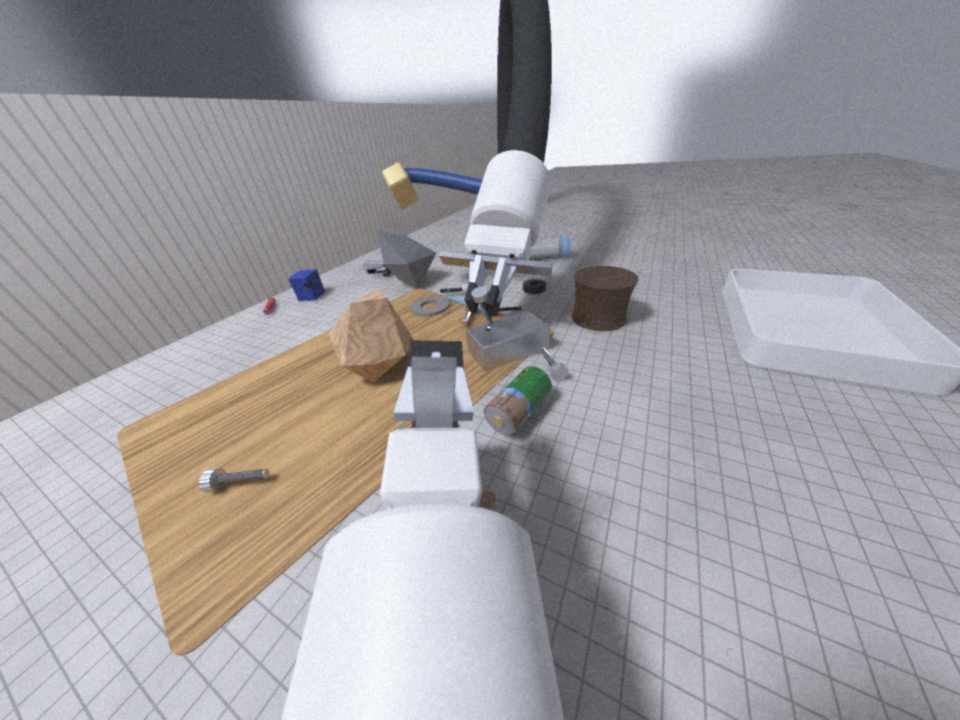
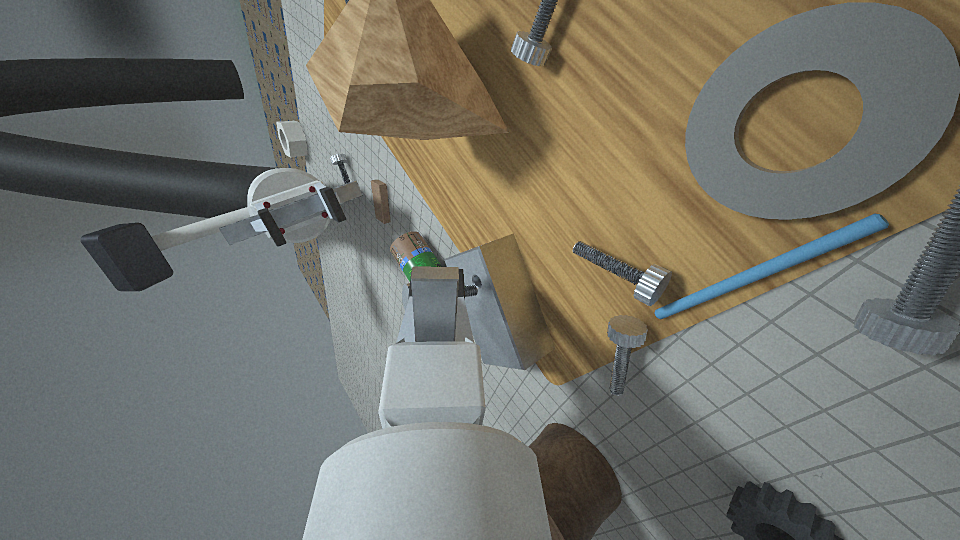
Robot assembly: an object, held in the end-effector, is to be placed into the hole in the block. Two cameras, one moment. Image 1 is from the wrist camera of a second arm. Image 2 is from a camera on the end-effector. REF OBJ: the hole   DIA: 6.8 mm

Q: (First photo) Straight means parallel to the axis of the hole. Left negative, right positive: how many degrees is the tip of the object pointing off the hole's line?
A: 11°
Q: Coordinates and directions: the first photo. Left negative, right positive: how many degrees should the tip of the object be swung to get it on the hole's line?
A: -11°
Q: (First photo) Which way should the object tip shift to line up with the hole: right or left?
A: Left
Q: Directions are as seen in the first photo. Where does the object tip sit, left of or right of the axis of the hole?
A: Right
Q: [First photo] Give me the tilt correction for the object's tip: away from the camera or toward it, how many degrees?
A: Toward the camera, 12°
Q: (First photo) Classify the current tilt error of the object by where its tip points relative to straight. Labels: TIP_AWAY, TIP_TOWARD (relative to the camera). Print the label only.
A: TIP_AWAY
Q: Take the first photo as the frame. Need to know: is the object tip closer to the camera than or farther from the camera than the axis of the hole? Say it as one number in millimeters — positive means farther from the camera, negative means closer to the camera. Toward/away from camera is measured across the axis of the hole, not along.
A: 3.0
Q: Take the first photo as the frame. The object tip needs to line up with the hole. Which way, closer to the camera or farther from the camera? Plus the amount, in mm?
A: Closer, 3.0 mm
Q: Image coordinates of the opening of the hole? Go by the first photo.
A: (487, 329)
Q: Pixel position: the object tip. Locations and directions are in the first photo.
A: (489, 323)
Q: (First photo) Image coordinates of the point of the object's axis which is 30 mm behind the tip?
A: (481, 297)
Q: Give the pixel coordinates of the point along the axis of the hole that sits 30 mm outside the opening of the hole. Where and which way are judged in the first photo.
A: (485, 298)
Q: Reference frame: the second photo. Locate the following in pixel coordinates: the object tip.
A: (475, 290)
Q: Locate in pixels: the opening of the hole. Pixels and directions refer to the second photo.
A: (476, 281)
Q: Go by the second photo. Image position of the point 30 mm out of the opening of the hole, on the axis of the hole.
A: (428, 303)
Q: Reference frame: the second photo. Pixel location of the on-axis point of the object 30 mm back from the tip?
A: (419, 297)
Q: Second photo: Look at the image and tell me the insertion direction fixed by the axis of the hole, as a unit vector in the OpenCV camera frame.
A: [0.76, -0.32, 0.57]
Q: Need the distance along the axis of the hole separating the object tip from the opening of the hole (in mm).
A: 3.8 mm
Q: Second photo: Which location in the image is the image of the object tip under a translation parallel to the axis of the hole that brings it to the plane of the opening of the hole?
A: (480, 287)
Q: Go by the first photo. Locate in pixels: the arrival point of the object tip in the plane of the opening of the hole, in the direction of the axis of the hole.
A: (490, 327)
